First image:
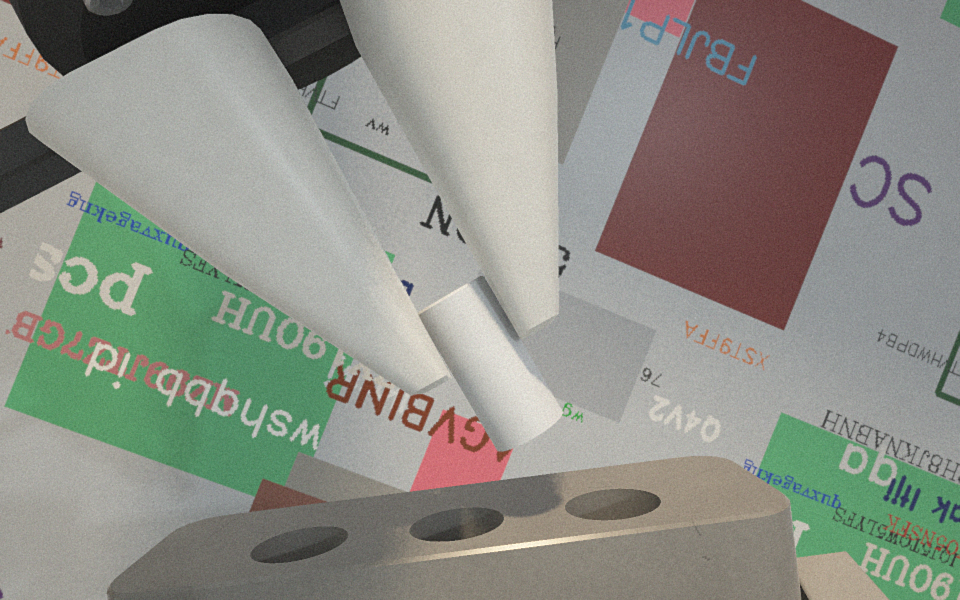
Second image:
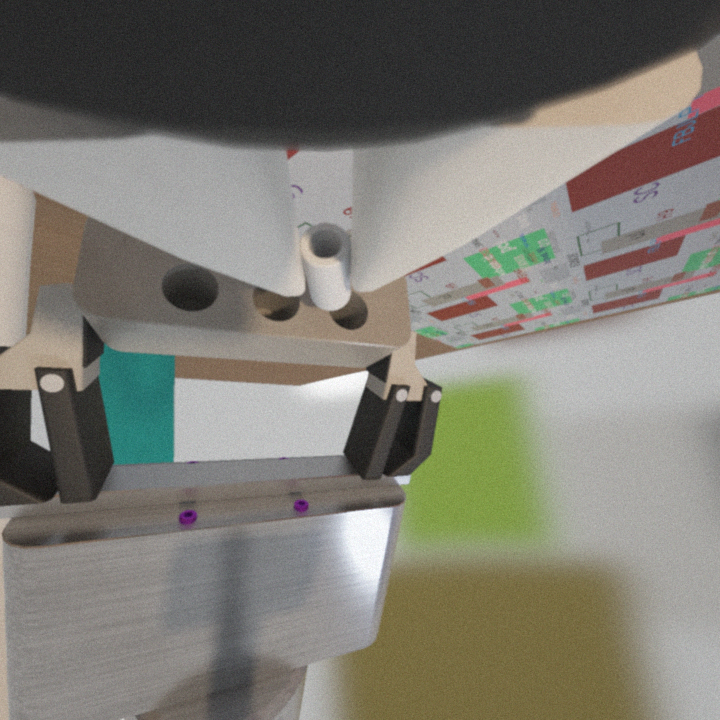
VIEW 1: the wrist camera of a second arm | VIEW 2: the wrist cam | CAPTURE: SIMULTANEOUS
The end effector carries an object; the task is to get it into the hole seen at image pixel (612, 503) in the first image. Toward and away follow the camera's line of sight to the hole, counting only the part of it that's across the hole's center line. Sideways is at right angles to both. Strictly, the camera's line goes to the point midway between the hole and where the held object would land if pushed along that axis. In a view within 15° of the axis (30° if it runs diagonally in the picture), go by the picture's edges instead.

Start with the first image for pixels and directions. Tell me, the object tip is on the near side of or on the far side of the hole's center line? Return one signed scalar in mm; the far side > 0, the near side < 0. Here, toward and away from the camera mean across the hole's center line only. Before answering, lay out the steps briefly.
The first image: tip at [529, 430], hole at [612, 503]
The second image: tip at [330, 292], hole at [348, 309]
Let g be the gap along the axis, d the offset away from the first image's camera, and s the offset to the right in the first image
s ≈ -9.7 mm
In the first image it looks 10.0 mm out along the axis: 0.95 g + 0.31 d + 0.02 s = 10.0
In the second image it looks -6.3 mm across the axis (down is positive): -0.59 d + 0.81 s = -6.3
Solving: g = 11.6 mm, d = -2.6 mm
So: -2.6
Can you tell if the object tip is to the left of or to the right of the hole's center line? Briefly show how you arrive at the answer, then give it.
Tip at [529, 430], hole at [612, 503]
Gap along the axis ≈ 11.5 mm
Pushed straight in, it lands at [540, 516]
Its miss has a component of 73.2 px left
Scale that way ≈ 7.55 px/mm
Offset = 73.2 / 7.55 = 9.7 mm
So: Left
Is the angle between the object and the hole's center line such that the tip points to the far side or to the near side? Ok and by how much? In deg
Far side, 3°
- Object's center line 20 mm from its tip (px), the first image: [453, 299]
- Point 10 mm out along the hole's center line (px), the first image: [603, 429]
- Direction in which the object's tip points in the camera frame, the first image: [0.50, 0.86, 0.02]
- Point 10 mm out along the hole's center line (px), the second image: [363, 295]
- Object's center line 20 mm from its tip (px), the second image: [325, 246]
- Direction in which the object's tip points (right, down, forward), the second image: [-0.02, 0.27, 0.96]
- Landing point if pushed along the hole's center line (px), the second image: [316, 309]
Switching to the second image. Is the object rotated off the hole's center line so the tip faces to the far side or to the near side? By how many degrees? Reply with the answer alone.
Far side, 15°
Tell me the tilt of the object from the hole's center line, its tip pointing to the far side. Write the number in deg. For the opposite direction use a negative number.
15
